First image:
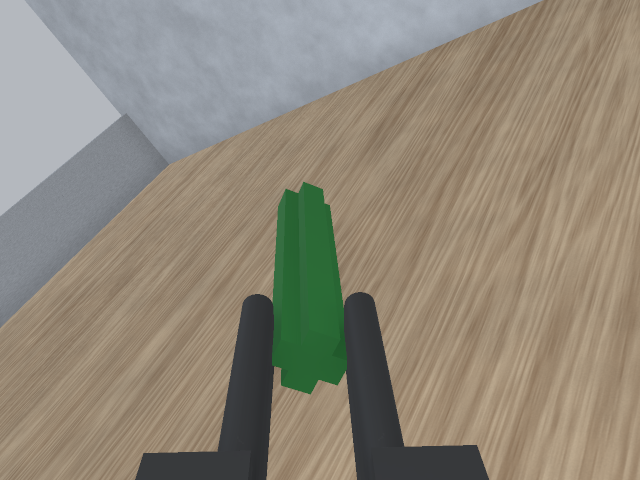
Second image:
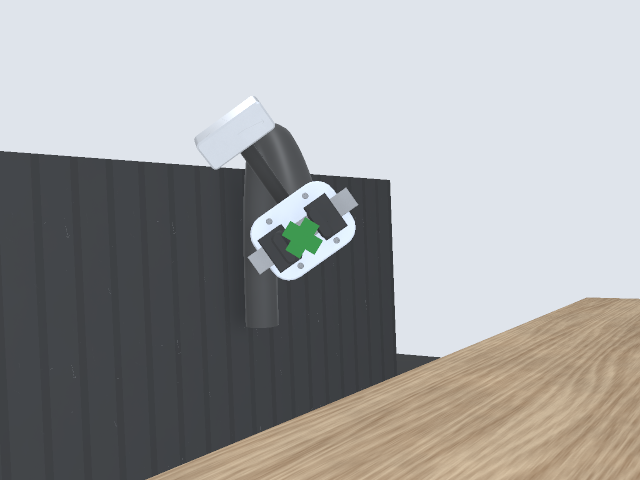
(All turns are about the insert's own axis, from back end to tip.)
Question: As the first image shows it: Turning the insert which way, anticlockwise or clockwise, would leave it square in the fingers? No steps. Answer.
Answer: anticlockwise
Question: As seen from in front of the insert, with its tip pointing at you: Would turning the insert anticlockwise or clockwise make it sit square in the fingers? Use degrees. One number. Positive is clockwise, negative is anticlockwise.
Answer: +24
